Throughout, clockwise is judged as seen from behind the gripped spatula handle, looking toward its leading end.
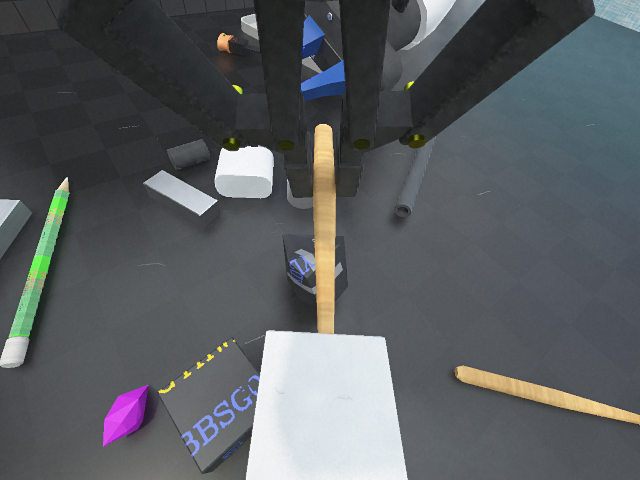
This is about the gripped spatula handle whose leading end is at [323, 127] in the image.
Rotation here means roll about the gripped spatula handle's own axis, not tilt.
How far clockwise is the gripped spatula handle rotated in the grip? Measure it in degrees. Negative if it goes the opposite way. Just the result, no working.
7.5
